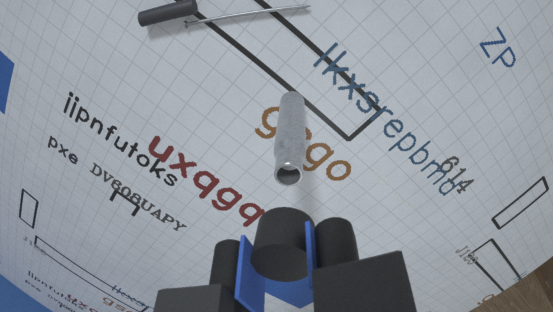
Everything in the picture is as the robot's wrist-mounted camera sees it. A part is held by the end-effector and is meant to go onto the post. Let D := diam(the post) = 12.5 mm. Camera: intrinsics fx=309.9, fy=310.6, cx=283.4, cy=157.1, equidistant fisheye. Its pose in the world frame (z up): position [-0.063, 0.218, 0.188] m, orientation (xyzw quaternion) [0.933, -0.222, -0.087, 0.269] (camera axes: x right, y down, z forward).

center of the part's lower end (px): x=286, y=227
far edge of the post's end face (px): x=287, y=186
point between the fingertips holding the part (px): x=283, y=243
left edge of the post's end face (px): x=273, y=174
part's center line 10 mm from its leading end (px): x=283, y=250
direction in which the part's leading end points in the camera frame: [0.10, -0.56, 0.83]
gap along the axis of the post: 35 mm
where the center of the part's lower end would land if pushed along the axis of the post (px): x=289, y=168
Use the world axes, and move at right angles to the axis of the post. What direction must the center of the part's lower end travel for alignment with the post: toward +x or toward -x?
-x
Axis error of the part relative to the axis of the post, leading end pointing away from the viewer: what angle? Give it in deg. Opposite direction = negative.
-1
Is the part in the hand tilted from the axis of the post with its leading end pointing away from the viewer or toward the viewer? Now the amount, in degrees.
toward, 1°
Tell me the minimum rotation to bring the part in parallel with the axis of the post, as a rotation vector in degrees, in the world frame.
[0, 3, 0]
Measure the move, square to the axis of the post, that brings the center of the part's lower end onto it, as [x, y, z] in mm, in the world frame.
[-2.1, -3.1, 0.0]
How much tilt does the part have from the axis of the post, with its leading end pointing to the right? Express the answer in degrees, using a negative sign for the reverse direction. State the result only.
3
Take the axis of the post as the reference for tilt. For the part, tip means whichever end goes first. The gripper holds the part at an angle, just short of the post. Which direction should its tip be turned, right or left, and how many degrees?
Left, 3 degrees
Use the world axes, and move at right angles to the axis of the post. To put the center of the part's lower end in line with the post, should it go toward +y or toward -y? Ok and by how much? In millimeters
-y, 3 mm
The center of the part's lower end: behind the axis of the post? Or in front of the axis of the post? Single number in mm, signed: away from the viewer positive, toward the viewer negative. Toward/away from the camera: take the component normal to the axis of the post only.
-4
